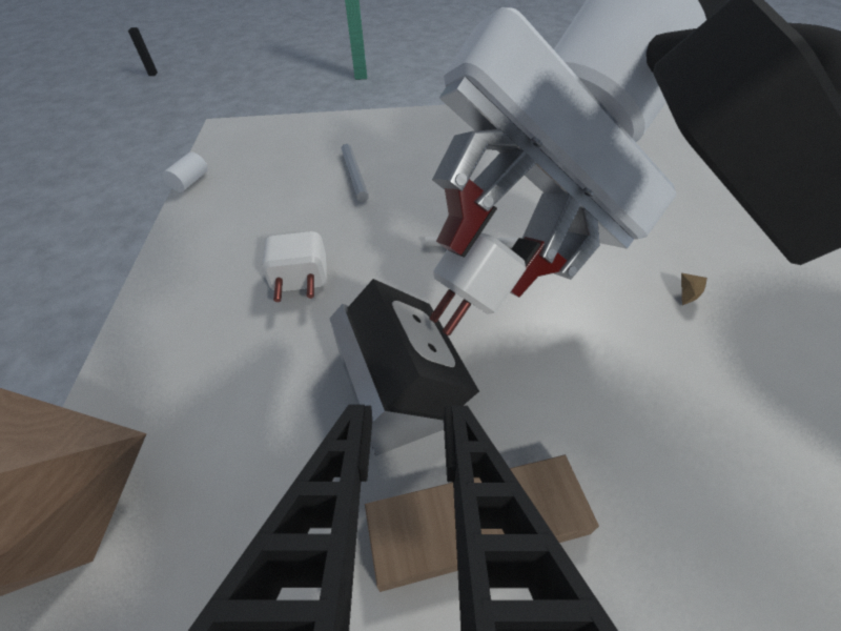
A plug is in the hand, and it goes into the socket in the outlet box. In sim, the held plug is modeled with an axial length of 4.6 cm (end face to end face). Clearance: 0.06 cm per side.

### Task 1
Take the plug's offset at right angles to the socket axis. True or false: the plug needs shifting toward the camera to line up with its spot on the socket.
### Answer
True
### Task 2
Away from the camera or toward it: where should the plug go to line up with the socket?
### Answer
Toward it
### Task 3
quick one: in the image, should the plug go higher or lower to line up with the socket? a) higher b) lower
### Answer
a
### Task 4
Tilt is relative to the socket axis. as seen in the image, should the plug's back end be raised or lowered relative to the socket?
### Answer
it should be lowered.
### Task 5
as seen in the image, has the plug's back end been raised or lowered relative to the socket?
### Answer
it's been raised.
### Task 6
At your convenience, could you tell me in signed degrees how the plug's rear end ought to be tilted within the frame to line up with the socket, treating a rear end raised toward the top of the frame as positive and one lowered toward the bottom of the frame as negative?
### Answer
-11°
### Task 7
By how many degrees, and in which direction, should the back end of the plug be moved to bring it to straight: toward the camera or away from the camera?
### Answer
16°, toward the camera
